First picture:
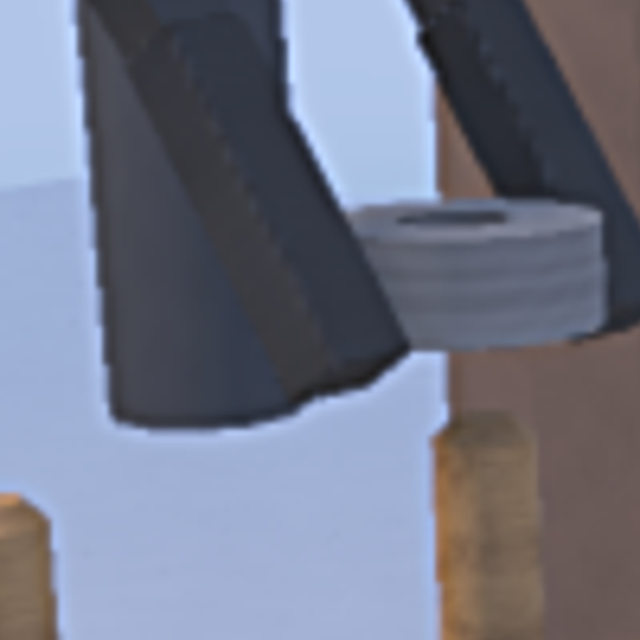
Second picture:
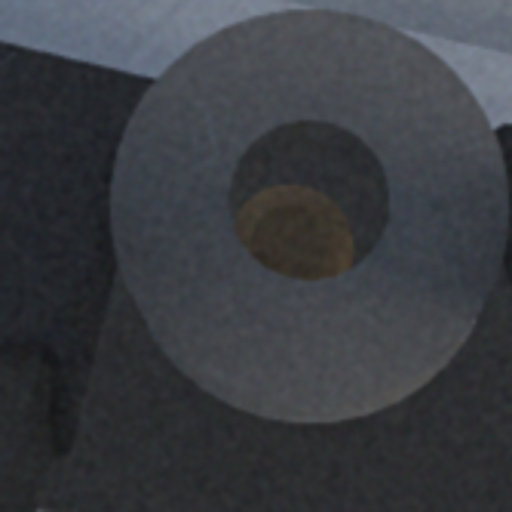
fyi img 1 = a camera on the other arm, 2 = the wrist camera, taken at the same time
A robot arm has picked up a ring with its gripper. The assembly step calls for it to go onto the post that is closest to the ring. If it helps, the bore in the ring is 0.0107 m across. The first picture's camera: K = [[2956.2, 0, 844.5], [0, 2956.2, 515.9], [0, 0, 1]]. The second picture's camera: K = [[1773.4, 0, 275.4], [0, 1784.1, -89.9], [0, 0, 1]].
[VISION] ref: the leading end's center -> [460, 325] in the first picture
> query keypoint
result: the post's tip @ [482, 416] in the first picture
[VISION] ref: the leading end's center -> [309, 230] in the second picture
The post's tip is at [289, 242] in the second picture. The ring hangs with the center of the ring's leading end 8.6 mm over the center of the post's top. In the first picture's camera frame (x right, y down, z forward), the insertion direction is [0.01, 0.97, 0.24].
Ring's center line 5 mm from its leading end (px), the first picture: [458, 271]
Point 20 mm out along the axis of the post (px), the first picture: [473, 201]
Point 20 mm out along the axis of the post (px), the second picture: [288, 179]
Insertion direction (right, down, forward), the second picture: [0.01, 0.38, 0.93]
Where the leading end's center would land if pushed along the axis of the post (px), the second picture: [308, 254]
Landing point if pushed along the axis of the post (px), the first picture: [464, 417]

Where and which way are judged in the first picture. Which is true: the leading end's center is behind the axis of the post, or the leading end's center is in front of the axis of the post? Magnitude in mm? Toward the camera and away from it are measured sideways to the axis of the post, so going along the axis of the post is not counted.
0.4 mm in front

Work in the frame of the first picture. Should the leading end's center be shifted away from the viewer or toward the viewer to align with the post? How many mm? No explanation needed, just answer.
0.4 mm away

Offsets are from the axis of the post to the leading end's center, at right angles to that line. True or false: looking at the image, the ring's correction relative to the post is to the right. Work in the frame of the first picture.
True

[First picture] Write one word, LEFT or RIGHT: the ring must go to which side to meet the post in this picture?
RIGHT

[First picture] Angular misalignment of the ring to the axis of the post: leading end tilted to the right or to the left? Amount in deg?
0 degrees

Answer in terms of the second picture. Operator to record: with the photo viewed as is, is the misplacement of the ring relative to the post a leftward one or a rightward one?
Rightward

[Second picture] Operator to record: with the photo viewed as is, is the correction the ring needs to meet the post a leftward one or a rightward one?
Leftward
